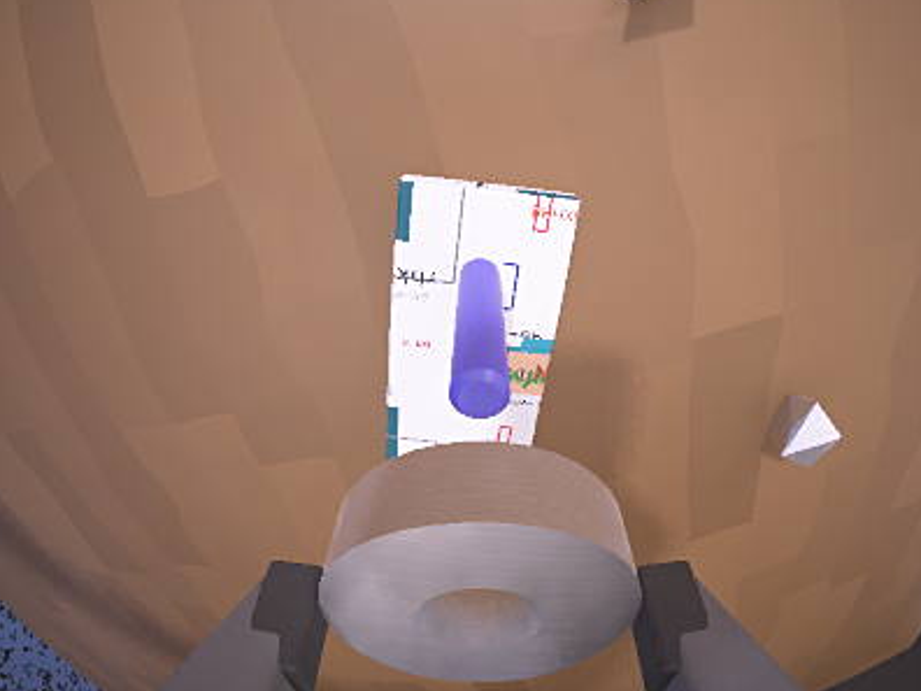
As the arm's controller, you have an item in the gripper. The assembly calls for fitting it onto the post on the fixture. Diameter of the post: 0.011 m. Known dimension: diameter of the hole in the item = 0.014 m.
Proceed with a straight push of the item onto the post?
Yes. It's lined up and straight, so slide it straight on.
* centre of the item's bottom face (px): x=479, y=544
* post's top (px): x=479, y=399
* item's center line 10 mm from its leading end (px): x=479, y=611
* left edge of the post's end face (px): x=456, y=399
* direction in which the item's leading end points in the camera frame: [0.00, -0.38, 0.93]
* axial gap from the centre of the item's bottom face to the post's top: 32.0 mm
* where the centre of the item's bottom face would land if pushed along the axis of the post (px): x=479, y=398
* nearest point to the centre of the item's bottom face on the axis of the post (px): x=479, y=545
